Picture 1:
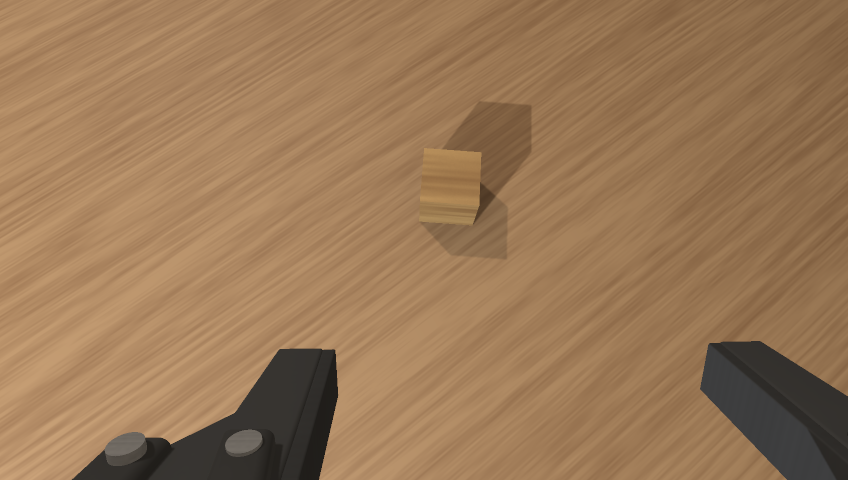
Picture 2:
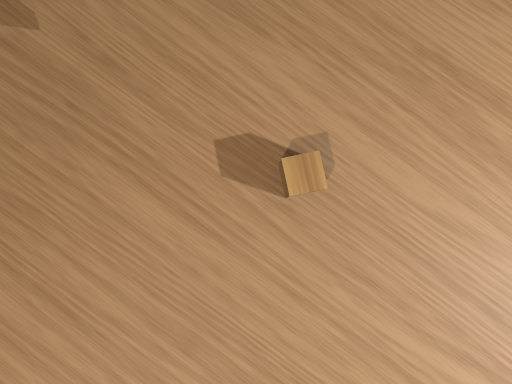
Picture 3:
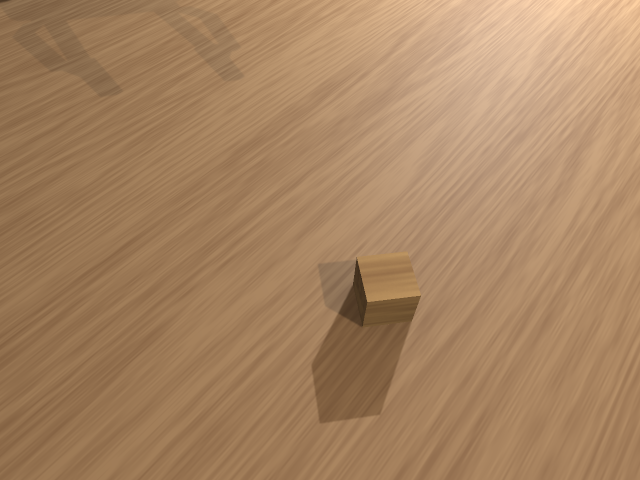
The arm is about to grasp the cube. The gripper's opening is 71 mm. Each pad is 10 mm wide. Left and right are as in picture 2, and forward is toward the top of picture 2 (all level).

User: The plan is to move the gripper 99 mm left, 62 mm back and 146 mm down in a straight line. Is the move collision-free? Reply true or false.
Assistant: false
